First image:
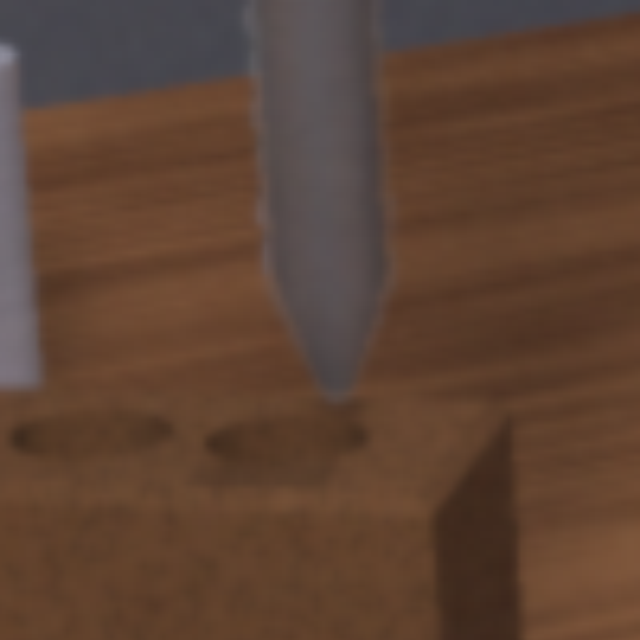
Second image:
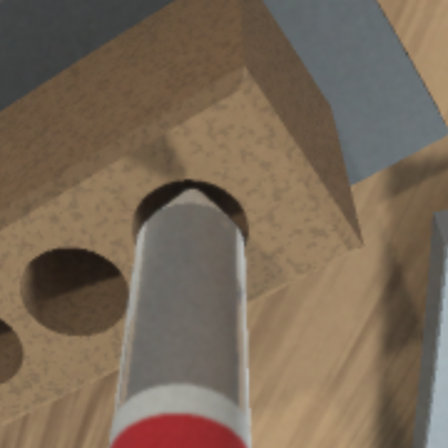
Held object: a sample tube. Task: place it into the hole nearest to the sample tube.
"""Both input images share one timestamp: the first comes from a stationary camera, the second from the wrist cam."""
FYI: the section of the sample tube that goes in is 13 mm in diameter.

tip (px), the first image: (338, 397)
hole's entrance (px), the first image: (286, 439)
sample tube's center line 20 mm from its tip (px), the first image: (326, 202)
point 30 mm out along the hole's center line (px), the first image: (267, 144)
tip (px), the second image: (192, 199)
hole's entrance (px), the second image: (190, 230)
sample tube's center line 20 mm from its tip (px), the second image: (188, 290)
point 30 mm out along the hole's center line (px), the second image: (182, 376)
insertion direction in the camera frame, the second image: [0.02, -0.55, 0.83]
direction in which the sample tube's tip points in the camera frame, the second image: [0.02, -0.55, 0.83]
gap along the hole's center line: 2.8 mm
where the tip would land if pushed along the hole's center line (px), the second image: (193, 189)
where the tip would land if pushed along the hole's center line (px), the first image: (339, 424)
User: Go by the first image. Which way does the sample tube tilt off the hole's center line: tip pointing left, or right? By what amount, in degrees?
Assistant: 0°
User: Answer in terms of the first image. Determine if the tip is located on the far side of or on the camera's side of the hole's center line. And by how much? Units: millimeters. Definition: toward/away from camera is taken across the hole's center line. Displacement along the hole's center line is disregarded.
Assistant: 4.0 mm to the far side
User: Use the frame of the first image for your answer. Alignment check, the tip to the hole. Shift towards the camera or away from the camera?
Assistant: towards
